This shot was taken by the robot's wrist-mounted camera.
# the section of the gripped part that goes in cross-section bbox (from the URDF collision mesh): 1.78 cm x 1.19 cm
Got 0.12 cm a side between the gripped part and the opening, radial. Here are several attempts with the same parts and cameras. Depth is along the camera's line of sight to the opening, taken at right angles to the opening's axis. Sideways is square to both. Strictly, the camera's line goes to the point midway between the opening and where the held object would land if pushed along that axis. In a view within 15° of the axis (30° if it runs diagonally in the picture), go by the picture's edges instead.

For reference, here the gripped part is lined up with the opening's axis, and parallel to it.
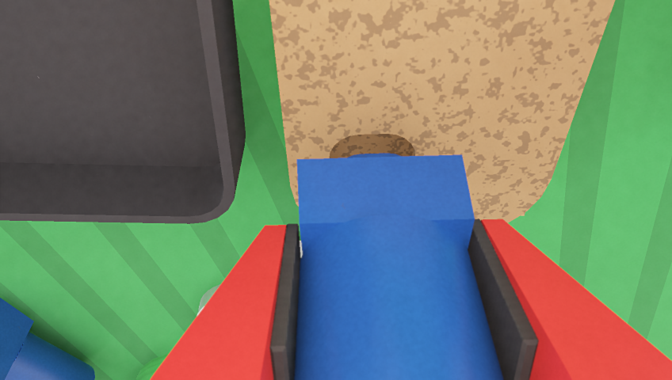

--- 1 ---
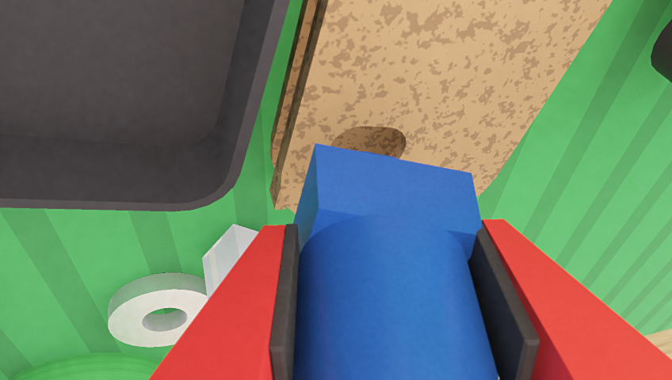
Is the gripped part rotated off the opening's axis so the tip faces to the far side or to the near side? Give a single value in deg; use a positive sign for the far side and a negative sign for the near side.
+10.1
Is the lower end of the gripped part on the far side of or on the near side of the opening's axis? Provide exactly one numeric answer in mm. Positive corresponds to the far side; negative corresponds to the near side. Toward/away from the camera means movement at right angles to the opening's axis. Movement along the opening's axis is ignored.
-2
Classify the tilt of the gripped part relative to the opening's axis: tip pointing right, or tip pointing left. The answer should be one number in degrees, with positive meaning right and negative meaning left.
+12.4
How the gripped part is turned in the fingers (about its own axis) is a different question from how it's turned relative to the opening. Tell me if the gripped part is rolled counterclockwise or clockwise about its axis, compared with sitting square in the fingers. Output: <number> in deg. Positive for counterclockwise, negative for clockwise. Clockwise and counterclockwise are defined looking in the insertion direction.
-15.4
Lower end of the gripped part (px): (372, 173)
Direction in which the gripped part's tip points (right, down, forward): [-0.02, -0.67, 0.74]
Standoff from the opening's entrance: 9 mm

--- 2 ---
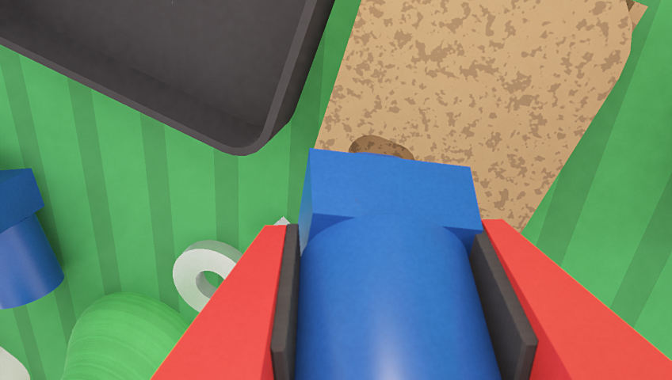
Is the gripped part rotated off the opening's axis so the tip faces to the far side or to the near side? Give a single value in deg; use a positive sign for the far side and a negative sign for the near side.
-9.7
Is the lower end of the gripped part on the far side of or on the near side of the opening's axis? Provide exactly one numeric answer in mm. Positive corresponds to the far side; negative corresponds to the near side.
-10
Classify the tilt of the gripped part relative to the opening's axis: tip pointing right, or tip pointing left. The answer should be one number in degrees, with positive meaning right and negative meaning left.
-19.3
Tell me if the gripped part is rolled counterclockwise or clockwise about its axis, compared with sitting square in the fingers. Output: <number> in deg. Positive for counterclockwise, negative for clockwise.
-10.4
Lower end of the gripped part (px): (373, 173)
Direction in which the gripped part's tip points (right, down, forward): [-0.02, -0.67, 0.74]
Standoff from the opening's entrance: 28 mm

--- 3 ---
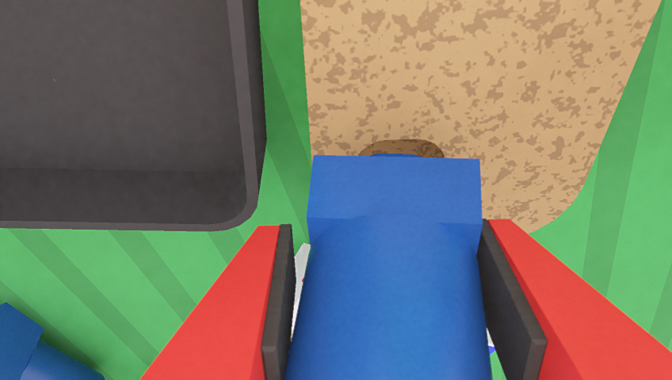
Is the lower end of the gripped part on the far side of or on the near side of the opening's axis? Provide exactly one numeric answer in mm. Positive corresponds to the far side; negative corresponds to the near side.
+1
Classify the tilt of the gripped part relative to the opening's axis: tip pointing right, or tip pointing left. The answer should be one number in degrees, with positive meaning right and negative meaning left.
+7.1
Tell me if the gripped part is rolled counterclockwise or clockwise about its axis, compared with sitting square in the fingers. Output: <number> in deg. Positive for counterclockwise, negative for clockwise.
+2.0
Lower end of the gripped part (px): (394, 173)
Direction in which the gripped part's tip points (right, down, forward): [0.11, -0.67, 0.74]
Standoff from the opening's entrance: 1 mm

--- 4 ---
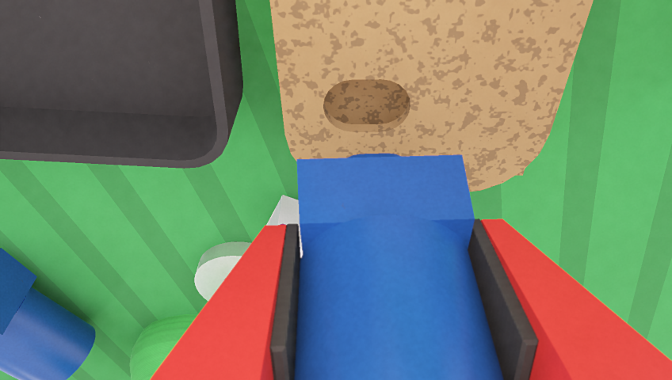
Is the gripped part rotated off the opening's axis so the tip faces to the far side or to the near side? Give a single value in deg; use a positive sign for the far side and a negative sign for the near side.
-0.3
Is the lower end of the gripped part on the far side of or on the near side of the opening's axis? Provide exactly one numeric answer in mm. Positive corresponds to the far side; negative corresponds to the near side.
+10
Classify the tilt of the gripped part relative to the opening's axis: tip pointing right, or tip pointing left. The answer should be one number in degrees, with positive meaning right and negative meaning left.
-2.6
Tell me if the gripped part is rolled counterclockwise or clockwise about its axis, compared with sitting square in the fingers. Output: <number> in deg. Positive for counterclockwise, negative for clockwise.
0.0
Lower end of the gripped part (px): (373, 173)
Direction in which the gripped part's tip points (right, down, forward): [-0.02, -0.67, 0.74]
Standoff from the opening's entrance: 13 mm

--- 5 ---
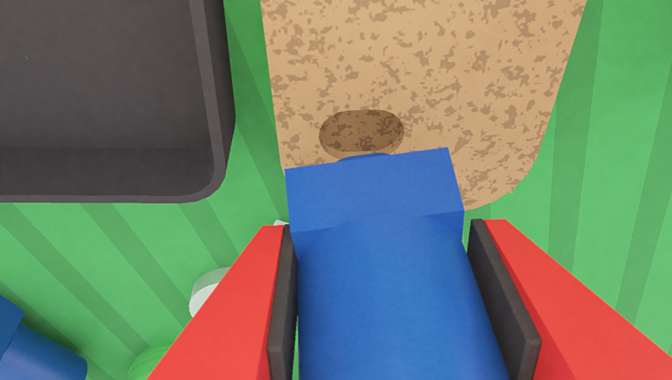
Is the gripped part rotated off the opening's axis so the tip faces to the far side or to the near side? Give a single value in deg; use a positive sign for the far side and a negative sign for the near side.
+0.1
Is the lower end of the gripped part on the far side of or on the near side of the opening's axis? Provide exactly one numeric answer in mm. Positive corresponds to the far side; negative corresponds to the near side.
+4
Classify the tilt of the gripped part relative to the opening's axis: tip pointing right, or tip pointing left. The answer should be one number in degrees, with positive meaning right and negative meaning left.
-1.8
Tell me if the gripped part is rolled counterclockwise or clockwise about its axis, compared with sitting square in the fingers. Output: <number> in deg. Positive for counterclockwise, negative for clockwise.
+5.3
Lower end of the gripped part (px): (364, 174)
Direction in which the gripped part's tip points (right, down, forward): [-0.07, -0.66, 0.74]
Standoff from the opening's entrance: 10 mm
